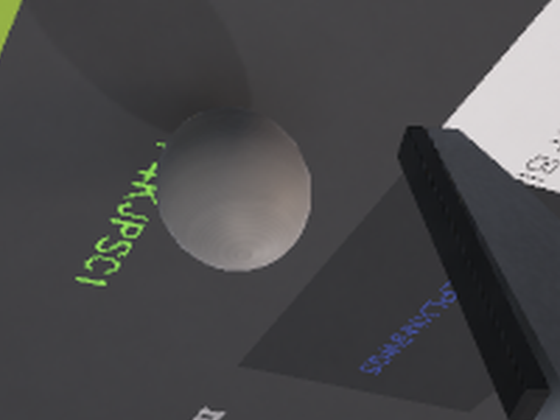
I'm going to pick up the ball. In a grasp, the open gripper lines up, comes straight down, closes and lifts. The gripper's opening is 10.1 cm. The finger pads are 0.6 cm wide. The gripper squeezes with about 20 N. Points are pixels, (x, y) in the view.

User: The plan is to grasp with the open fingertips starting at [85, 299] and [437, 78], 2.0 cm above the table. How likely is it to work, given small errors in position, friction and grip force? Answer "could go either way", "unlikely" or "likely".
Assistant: likely
